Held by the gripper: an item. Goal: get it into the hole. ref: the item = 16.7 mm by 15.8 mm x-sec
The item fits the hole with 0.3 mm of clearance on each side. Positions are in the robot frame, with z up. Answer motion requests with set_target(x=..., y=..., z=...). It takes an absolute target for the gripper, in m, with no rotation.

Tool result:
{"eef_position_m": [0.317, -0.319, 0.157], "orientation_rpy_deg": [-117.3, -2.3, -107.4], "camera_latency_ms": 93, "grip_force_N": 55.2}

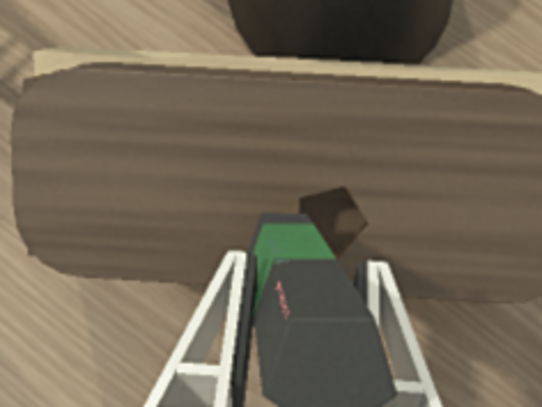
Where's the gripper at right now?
[0.317, -0.319, 0.157]
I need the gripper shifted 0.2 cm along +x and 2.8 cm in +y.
set_target(x=0.319, y=-0.291, z=0.157)
